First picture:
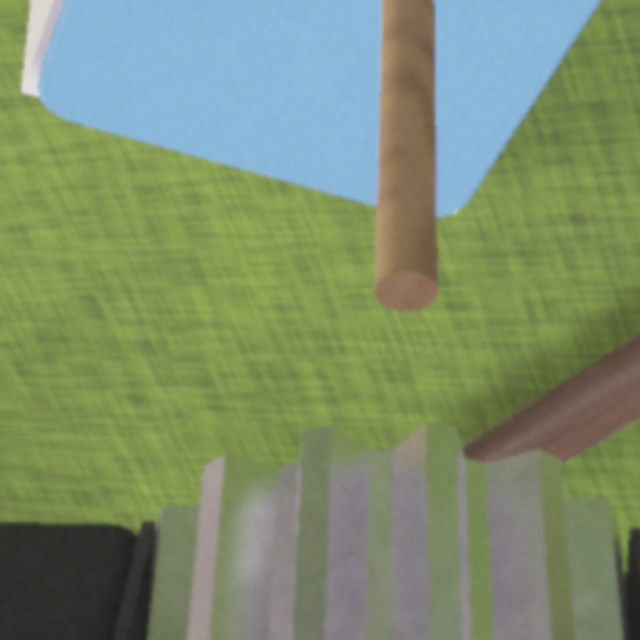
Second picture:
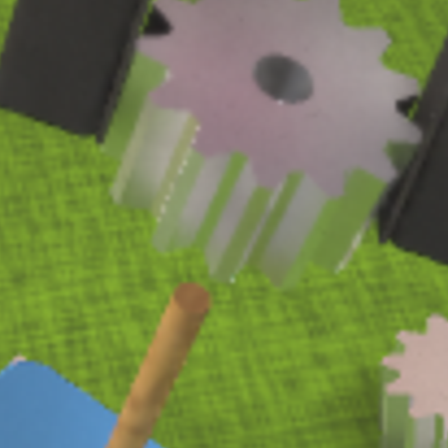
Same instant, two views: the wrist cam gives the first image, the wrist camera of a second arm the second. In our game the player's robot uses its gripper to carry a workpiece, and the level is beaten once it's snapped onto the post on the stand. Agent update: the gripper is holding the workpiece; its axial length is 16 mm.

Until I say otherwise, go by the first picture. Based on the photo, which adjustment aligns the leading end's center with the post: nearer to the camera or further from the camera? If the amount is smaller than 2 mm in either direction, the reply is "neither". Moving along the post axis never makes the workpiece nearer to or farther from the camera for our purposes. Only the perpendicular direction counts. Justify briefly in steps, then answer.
The first picture: leading end at (388, 552), post at (406, 291)
The second picture: leading end at (238, 175), post at (192, 297)
Let g be the gap along the axis, d the offset away from the first picture's camera, and s the offset to the right in the first picture
s ≈ -1.1 mm
In the first picture it looks 18.2 mm out along the axis: 0.78 g + 0.62 d = 18.2
In the second picture it looks 14.9 mm out along the axis: 0.68 g - 0.73 d + 0.1 s = 14.9
Solving: g = 22.8 mm, d = 0.7 mm
=> neither
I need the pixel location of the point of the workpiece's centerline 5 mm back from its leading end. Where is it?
(388, 620)
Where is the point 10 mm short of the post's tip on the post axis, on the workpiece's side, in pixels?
(405, 396)
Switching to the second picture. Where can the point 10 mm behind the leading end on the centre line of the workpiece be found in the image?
(266, 115)
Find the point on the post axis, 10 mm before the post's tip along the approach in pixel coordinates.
(215, 246)
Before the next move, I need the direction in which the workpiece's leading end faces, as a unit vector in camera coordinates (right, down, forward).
[-0.27, 0.48, 0.84]
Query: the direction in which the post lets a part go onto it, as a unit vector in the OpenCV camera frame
[-0.26, 0.49, 0.83]
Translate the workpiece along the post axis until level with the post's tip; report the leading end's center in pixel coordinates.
(183, 298)
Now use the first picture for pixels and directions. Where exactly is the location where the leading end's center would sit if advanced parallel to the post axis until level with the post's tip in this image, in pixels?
(392, 296)
